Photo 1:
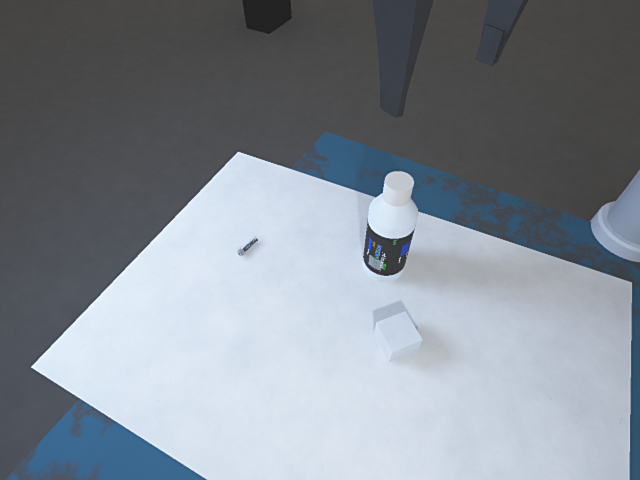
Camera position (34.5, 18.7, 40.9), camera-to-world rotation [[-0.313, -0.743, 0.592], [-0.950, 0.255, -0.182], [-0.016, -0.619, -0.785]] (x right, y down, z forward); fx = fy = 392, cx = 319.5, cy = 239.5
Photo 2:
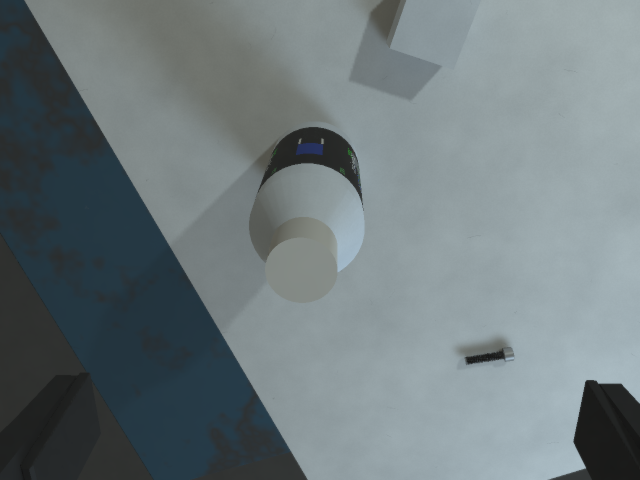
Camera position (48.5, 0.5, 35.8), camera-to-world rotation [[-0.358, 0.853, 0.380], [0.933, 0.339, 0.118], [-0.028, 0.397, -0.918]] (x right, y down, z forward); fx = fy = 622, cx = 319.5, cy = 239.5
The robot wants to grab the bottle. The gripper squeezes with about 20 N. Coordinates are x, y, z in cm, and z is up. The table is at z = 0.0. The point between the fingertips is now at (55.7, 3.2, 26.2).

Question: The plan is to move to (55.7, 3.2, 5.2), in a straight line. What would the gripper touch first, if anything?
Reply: Nothing
